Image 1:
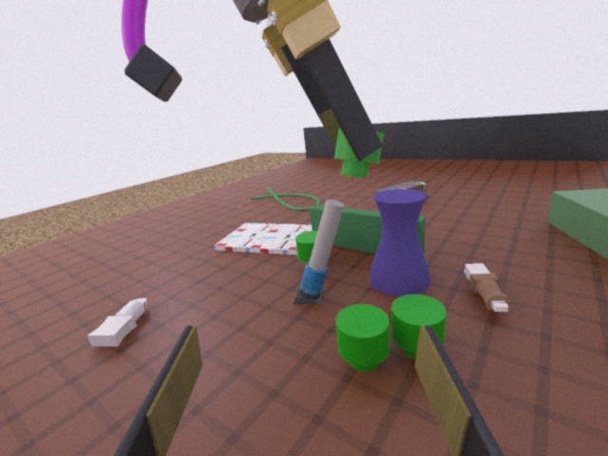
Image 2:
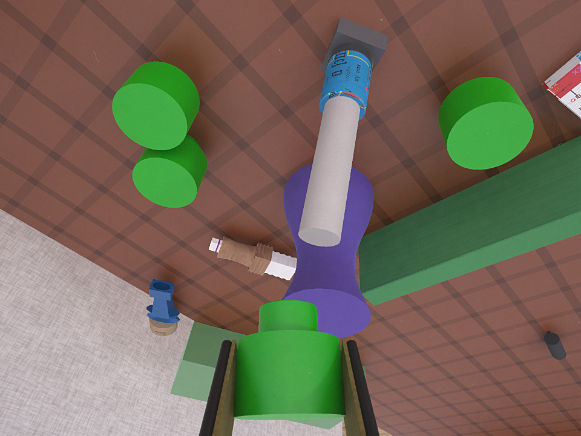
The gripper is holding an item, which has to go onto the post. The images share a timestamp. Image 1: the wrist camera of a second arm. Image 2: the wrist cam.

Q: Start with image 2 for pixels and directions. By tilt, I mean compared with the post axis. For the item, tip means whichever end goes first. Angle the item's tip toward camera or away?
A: toward
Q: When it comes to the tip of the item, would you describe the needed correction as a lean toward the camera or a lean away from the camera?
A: Toward
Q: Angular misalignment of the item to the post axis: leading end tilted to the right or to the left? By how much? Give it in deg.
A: Left, 12°
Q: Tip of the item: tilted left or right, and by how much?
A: Left by 12°
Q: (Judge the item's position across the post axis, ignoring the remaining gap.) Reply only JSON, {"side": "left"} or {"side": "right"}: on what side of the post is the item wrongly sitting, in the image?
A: {"side": "left"}
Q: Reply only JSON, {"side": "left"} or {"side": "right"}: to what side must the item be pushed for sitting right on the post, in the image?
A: {"side": "right"}
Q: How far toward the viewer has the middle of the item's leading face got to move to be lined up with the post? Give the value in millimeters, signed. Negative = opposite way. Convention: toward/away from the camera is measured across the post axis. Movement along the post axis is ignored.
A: 7.2
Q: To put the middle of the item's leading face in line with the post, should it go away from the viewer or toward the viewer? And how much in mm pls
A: Toward, 7.2 mm
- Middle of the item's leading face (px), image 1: [353, 176]
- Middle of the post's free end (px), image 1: [335, 202]
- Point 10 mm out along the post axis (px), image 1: [338, 192]
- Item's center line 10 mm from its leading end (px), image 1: [355, 164]
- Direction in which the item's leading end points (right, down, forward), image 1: [-0.13, 0.97, 0.20]
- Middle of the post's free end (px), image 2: [319, 237]
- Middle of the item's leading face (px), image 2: [288, 308]
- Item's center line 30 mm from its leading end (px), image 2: [289, 396]
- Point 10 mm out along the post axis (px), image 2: [314, 261]
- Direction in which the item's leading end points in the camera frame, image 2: [-0.02, -0.87, 0.50]
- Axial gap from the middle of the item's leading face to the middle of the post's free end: 27.6 mm
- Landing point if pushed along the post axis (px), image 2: [301, 241]
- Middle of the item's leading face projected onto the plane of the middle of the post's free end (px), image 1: [344, 207]
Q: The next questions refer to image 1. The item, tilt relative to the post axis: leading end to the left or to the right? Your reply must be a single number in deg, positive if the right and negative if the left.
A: 7
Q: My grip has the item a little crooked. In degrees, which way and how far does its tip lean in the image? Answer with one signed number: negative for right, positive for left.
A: -7°
